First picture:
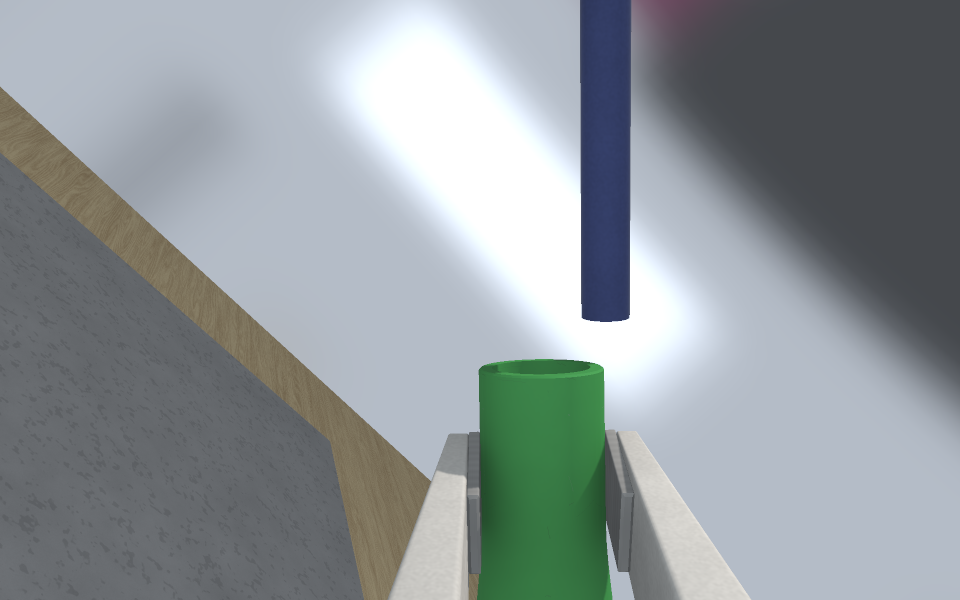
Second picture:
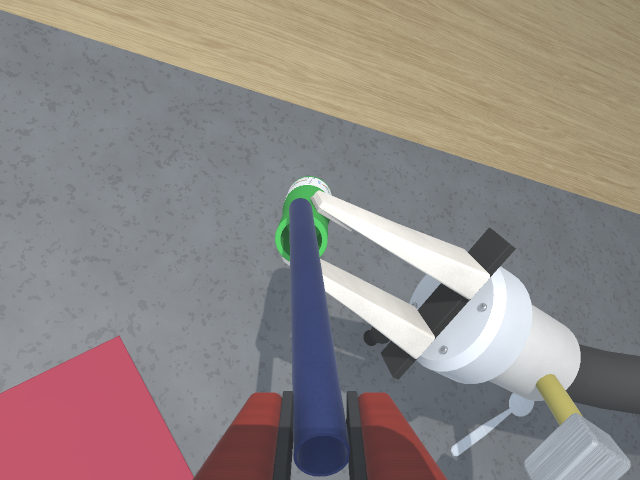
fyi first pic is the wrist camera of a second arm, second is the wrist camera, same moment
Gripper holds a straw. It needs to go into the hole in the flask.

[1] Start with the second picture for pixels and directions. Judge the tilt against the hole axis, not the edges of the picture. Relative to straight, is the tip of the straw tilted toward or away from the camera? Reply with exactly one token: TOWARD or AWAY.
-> TOWARD
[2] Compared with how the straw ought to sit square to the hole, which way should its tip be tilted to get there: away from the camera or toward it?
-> Away from the camera
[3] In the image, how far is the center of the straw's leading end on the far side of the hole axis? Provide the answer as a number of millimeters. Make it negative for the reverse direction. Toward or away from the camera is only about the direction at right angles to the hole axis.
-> -17.0
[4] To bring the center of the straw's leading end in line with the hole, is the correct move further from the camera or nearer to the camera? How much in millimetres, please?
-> Further, 17.0 mm
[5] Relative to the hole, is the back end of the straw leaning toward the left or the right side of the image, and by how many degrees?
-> Toward the right side, 6 degrees
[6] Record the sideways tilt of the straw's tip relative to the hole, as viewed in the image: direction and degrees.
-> Left, 6°
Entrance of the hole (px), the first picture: [540, 366]
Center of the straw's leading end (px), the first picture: [605, 317]
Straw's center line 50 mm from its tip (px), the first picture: [605, 74]
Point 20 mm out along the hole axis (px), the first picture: [539, 267]
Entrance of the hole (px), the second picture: [301, 239]
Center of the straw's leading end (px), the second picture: [300, 209]
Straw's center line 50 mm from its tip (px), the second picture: [304, 254]
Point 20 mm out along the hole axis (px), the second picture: [298, 254]
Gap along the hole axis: 9.0 mm
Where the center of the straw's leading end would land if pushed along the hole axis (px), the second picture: [301, 204]
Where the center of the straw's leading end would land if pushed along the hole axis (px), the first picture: [605, 359]
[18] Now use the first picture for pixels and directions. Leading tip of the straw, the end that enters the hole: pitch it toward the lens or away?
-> Toward the lens
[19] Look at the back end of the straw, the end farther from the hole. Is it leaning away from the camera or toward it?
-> Toward it
